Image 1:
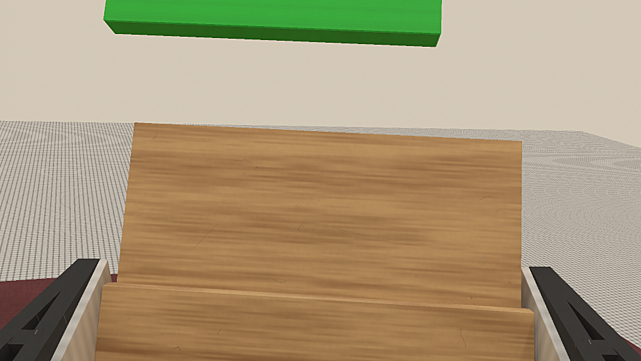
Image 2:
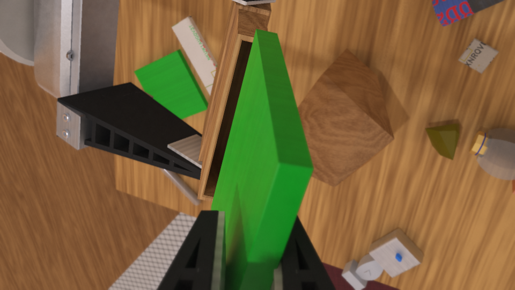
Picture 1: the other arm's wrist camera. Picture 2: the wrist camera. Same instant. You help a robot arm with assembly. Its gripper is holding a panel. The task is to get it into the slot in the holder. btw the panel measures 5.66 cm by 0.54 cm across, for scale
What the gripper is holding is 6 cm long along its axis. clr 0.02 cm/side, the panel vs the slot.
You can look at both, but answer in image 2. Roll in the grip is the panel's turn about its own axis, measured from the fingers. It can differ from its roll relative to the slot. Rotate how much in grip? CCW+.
+12.6°
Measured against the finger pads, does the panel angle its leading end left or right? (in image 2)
Left
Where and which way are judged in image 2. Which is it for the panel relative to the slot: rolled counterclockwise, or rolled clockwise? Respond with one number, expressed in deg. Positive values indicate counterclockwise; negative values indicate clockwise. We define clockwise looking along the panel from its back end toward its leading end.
0.4
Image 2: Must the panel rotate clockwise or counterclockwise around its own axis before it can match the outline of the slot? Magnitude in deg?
Clockwise, 0.4°
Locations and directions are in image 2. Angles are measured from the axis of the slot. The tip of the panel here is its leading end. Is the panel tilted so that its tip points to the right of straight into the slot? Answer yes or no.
no
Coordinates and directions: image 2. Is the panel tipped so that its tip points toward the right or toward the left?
Its tip points toward the left.
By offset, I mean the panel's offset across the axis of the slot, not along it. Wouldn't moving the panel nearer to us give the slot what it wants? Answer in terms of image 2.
No
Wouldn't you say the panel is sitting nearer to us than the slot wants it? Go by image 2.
Yes
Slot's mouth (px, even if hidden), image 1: [325, 138]
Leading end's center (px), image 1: [271, 34]
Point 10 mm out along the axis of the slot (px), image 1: [329, 79]
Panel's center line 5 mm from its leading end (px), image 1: [273, 7]
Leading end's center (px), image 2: [241, 127]
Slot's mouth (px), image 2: [230, 126]
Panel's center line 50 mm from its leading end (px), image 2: [248, 257]
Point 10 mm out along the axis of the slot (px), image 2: [229, 143]
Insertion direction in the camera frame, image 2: [-0.01, -0.51, 0.86]
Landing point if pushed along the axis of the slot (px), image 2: [241, 99]
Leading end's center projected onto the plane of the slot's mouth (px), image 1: [263, 136]
